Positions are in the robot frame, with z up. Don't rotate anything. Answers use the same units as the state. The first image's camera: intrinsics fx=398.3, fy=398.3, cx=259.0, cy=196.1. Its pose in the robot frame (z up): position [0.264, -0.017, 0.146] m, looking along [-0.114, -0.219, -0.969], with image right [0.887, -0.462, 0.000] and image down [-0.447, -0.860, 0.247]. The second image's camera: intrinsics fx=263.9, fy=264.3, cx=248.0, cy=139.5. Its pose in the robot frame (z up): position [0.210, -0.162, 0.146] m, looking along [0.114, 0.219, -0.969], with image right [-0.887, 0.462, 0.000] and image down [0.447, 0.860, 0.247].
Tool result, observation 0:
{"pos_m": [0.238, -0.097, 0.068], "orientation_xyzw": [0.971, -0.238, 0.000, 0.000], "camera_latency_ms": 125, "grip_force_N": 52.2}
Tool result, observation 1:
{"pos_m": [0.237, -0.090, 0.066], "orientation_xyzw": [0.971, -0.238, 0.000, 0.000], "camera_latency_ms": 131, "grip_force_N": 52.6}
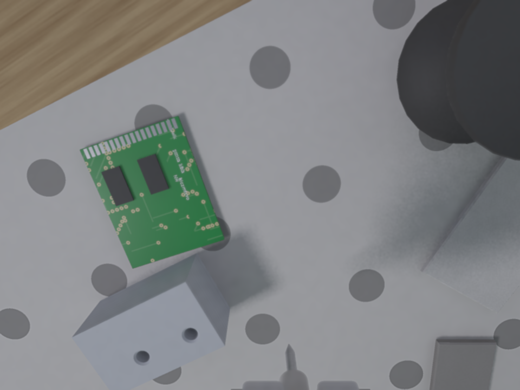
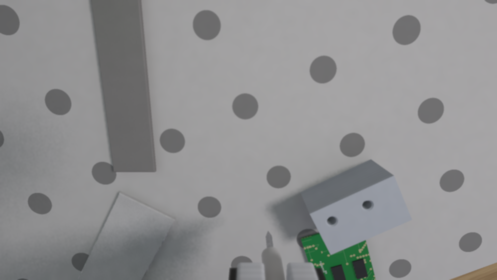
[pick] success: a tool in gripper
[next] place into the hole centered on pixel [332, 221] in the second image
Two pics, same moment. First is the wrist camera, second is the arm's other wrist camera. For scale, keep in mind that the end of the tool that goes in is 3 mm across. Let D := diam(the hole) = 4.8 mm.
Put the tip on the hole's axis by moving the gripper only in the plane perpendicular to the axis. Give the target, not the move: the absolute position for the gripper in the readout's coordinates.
[0.207, -0.076, 0.066]

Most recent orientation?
[0.971, -0.238, 0.000, 0.000]

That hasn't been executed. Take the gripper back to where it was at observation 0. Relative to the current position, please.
[0.001, -0.007, 0.002]
